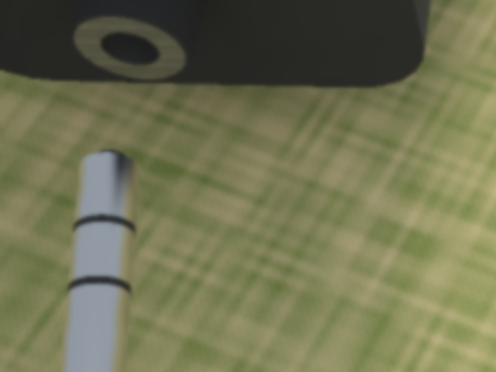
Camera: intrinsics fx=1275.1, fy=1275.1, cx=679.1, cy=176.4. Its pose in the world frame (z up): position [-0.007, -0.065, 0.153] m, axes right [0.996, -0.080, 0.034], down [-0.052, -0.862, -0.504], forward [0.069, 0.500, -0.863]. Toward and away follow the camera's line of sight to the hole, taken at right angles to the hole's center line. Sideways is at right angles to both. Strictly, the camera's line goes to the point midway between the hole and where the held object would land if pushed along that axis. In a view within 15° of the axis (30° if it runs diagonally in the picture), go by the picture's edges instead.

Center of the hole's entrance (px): (130, 48)
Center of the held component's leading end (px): (110, 159)
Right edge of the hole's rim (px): (159, 56)
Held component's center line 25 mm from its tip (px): (93, 361)
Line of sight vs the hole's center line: 57°
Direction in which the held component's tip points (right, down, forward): [-0.15, -0.85, 0.50]
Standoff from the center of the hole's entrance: 13 mm
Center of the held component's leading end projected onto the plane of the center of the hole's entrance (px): (135, 68)
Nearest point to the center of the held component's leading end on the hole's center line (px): (105, 141)

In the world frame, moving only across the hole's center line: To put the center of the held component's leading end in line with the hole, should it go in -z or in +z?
+z

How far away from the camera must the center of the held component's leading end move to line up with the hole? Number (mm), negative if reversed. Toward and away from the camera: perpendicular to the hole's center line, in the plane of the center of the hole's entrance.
-4

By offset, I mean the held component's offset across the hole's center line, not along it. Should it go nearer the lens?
Yes

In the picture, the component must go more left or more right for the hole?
More left

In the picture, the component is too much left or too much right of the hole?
Too much right

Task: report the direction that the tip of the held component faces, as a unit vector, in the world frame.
[-0.07, 1.00, 0.00]

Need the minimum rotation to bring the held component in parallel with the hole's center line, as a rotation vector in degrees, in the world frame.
[0, 0, -9]

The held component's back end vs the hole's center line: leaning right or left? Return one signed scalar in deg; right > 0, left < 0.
8

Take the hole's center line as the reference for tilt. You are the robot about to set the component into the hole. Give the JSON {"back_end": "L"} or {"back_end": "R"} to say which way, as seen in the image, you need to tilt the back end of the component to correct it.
{"back_end": "L"}

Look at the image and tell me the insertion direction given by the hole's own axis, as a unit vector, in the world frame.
[0.08, 1.00, 0.00]
